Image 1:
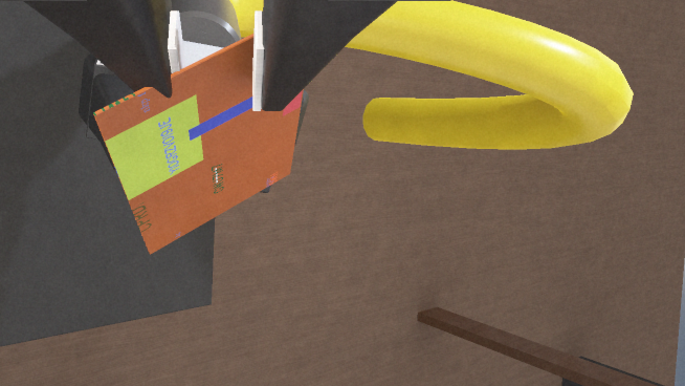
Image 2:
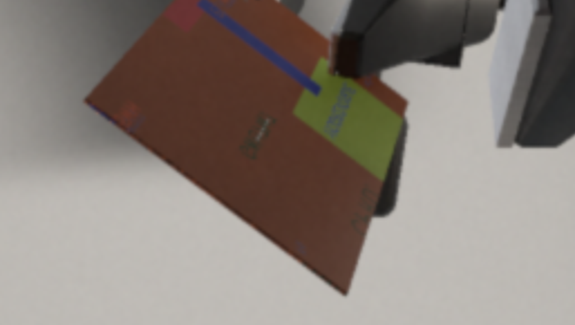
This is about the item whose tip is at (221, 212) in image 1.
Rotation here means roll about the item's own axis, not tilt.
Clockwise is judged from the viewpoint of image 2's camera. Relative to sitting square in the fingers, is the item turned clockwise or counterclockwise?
Clockwise
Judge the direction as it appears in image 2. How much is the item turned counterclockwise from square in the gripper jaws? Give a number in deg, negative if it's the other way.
-31.7
